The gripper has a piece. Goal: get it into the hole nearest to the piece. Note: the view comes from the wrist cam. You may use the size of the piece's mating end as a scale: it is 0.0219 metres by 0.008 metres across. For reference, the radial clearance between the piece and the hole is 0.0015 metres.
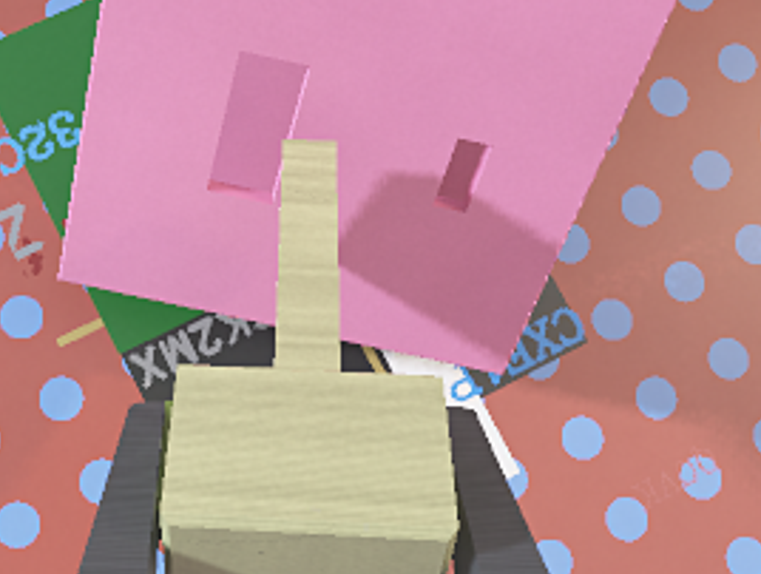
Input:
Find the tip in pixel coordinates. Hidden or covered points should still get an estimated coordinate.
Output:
[306, 192]

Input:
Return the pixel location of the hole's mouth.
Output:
[256, 130]

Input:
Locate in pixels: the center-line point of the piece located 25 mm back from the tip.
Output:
[304, 305]

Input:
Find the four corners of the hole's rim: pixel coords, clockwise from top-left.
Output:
[239, 50], [310, 66], [272, 204], [206, 190]

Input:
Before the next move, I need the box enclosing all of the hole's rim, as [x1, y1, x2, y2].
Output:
[206, 50, 310, 204]

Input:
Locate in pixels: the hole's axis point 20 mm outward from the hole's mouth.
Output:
[250, 193]

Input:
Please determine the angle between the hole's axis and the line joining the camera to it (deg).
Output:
26°

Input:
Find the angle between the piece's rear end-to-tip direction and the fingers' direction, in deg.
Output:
9°

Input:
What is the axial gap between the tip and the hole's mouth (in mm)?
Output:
5 mm

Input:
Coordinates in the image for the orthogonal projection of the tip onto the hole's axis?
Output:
[255, 145]

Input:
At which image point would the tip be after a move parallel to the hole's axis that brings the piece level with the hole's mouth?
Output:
[306, 177]

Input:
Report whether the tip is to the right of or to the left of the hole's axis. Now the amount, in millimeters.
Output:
Right, 8 mm

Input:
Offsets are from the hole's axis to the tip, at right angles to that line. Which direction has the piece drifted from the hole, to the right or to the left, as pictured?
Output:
It has drifted to the right.

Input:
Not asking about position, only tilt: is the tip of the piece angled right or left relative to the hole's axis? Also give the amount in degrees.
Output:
0°

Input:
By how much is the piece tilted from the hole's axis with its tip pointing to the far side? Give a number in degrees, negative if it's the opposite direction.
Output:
-10

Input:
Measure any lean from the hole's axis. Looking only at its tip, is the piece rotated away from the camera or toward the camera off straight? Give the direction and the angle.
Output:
Toward the camera, 10°

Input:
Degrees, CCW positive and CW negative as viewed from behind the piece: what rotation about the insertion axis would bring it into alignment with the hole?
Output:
-12°

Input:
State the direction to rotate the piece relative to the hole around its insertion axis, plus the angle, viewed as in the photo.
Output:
clockwise, 12°

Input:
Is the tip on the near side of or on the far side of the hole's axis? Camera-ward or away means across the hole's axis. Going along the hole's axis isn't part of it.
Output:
Far side

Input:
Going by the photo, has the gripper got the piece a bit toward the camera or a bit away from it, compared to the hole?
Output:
A bit away from the camera, 8 mm.
